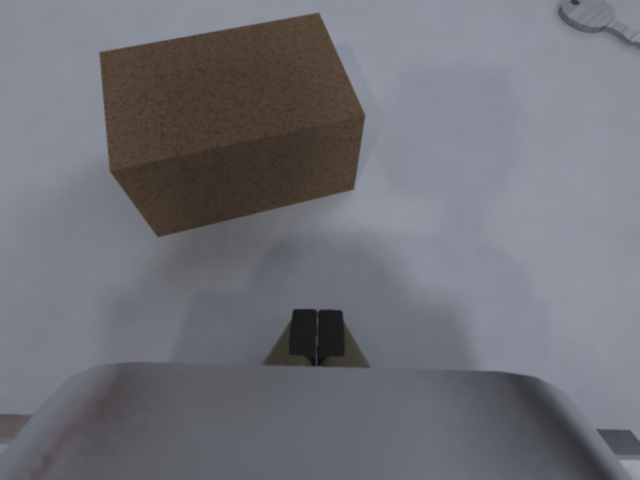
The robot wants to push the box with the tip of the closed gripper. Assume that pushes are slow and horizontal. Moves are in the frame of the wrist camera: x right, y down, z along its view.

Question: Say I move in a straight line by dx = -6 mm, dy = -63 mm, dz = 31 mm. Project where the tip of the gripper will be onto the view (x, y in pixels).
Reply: [301, 127]

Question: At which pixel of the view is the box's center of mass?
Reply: [237, 126]

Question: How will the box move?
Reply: It slides, and turns counterclockwise by about 35° (seen from above).
